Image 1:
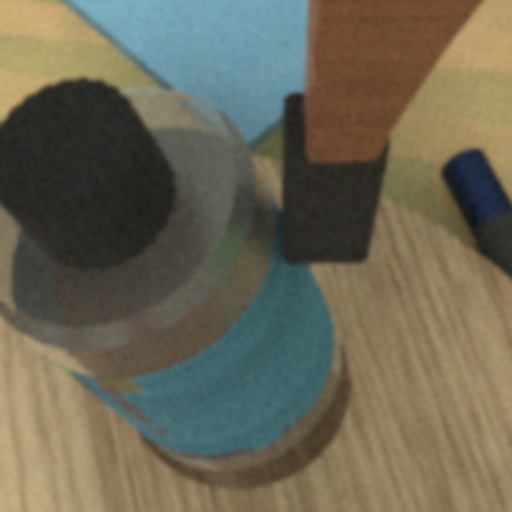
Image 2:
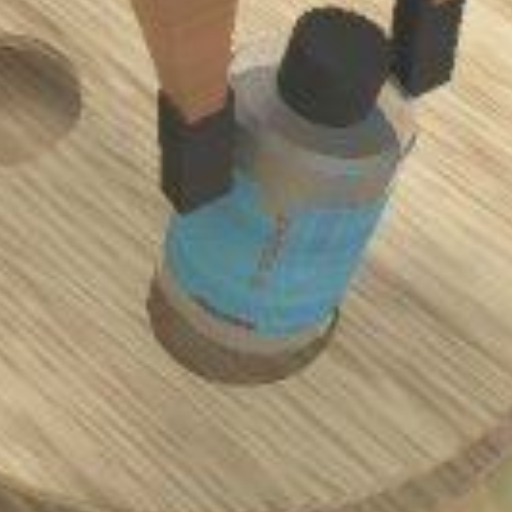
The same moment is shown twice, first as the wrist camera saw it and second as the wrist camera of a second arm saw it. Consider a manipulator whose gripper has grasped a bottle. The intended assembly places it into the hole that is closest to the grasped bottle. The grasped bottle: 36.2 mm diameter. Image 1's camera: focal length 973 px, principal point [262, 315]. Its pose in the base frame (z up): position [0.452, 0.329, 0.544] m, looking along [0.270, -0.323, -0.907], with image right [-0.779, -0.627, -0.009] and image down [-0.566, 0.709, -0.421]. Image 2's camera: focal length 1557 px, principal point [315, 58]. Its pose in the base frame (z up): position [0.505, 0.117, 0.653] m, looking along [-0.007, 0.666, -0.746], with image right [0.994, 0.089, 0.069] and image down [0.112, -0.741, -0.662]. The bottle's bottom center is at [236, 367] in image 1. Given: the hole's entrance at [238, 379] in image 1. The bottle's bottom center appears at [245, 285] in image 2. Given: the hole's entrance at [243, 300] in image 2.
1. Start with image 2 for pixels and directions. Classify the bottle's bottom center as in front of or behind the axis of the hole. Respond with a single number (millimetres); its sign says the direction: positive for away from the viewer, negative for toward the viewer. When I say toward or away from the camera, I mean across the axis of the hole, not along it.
0.1
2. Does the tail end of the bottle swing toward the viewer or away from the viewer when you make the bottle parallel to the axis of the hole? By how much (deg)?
8.4° toward
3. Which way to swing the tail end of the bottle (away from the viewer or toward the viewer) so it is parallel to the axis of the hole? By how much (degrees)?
8.4° toward
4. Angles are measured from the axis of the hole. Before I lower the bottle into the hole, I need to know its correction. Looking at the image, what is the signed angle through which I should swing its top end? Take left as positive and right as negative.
12.9°
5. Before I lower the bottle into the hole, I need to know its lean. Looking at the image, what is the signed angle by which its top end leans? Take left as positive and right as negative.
-12.9°
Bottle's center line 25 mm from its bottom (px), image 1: [184, 302]
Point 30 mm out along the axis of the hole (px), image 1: [232, 302]
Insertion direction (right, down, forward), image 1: [0.01, 0.42, 0.91]
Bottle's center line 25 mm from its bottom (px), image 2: [280, 198]
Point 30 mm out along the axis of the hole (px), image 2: [249, 210]
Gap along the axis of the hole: 5.4 mm
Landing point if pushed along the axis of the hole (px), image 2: [244, 300]
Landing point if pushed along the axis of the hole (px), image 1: [237, 379]
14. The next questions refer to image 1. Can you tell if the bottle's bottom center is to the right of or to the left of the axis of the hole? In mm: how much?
0.1 mm left
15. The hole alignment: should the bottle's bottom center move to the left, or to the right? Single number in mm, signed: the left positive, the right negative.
-0.1
